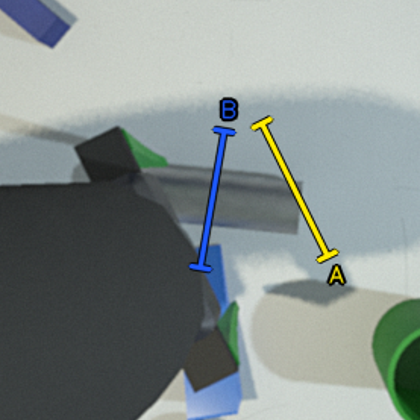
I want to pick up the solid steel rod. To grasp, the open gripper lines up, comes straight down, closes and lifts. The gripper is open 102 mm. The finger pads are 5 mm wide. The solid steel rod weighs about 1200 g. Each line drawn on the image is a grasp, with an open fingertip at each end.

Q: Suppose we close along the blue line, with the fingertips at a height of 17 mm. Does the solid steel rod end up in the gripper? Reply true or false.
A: true
